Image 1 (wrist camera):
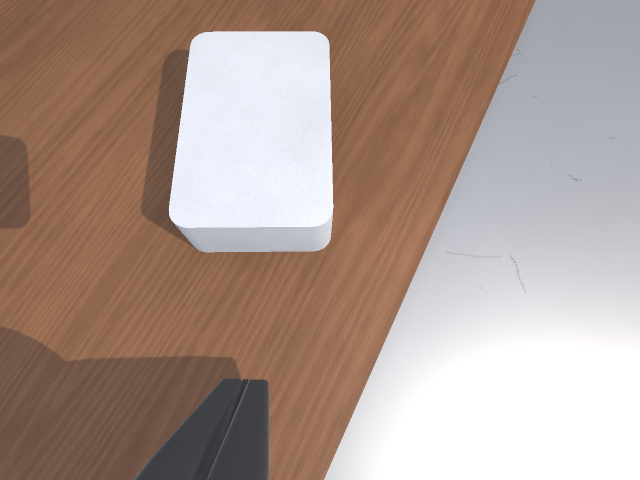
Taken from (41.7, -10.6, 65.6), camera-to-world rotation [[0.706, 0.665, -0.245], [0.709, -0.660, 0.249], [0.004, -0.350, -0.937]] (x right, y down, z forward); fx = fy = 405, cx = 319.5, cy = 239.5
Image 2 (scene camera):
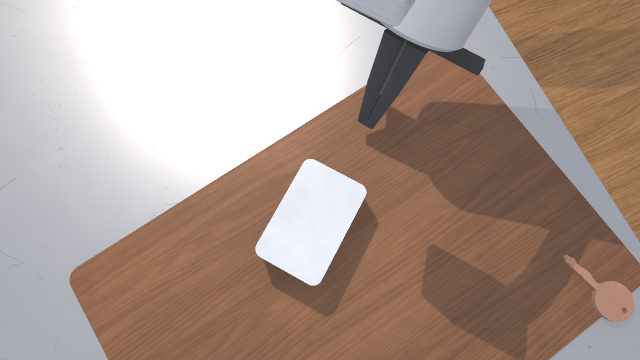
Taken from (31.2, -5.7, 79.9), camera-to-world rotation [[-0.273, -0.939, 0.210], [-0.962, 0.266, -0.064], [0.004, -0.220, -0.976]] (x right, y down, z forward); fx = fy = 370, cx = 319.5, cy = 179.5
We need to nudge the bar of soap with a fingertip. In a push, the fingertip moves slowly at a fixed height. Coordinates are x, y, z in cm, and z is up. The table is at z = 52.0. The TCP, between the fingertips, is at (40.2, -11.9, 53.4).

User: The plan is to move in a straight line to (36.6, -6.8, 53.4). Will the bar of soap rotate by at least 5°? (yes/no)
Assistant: yes

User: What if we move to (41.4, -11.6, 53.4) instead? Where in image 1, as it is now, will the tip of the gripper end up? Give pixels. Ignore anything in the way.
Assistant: (285, 412)

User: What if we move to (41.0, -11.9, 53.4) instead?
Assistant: (266, 411)
